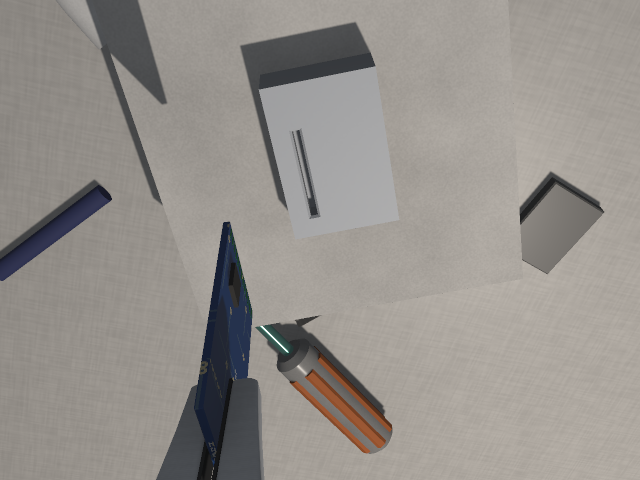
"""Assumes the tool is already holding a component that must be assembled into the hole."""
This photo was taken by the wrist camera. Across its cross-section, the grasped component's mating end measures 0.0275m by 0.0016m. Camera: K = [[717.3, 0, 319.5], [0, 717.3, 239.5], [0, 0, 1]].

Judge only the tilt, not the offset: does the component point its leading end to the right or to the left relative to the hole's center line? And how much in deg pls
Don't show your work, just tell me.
right, 1°
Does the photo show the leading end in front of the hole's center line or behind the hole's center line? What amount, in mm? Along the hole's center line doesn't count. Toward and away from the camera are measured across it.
behind, 4.6 mm
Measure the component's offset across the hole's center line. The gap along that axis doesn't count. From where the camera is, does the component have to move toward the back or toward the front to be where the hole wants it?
front
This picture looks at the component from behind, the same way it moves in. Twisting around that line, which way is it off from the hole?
Clockwise.
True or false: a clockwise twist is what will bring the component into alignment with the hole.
False
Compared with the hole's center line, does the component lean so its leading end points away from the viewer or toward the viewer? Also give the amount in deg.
toward, 3°
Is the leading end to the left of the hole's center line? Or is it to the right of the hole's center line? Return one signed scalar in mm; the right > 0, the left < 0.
-17.2
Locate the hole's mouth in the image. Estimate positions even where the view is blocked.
(305, 175)
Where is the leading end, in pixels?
(238, 268)
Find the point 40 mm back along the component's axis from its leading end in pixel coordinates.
(225, 387)
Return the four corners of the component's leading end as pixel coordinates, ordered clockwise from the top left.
(223, 221), (230, 220), (252, 311), (246, 312)
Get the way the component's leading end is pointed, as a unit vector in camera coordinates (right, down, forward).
[-0.03, -0.55, 0.83]
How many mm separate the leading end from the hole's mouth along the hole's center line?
44.0 mm
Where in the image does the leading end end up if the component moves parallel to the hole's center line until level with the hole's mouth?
(246, 187)
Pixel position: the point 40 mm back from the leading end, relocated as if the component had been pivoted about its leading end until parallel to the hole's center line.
(227, 379)
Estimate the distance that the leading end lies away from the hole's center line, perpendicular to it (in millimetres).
17.8 mm
